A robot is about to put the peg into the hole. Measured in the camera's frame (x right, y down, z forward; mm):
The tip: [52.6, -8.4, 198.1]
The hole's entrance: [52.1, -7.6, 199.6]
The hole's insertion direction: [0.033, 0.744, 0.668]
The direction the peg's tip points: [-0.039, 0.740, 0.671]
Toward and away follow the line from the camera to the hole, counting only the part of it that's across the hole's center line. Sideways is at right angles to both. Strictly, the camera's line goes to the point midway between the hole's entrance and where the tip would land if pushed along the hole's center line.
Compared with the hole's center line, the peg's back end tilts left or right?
Right
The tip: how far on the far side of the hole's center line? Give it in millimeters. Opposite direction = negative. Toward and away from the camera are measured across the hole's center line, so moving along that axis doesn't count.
-0.4
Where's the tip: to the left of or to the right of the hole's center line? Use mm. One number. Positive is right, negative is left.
+0.6
